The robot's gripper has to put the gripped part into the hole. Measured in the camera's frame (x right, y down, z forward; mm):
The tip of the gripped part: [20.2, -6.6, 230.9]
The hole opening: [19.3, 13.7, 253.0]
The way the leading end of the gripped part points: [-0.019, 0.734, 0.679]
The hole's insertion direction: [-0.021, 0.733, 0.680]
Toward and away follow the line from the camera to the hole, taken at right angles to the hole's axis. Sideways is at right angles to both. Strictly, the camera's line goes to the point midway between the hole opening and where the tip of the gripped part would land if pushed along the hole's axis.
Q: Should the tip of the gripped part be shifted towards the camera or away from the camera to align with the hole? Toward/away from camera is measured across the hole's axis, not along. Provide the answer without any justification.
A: Away

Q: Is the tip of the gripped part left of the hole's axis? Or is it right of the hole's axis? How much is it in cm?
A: Right, 0.06 cm

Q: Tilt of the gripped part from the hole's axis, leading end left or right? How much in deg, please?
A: Right, 0.2 deg
